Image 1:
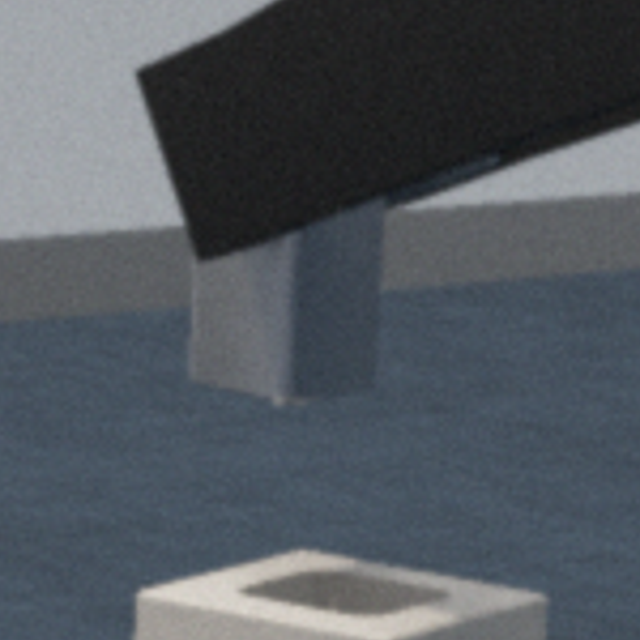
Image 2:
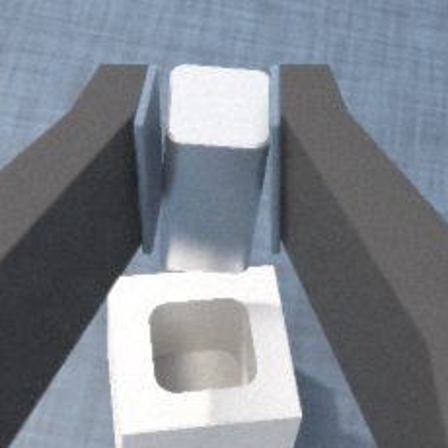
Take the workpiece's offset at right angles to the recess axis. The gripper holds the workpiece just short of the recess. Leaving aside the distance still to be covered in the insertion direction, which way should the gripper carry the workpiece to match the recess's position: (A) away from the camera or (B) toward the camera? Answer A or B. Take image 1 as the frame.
B
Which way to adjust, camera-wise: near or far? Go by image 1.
Near.
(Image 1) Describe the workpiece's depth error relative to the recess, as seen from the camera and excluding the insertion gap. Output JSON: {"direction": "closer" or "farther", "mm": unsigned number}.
{"direction": "farther", "mm": 5.5}
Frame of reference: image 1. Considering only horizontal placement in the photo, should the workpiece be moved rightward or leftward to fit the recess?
It should be moved rightward.
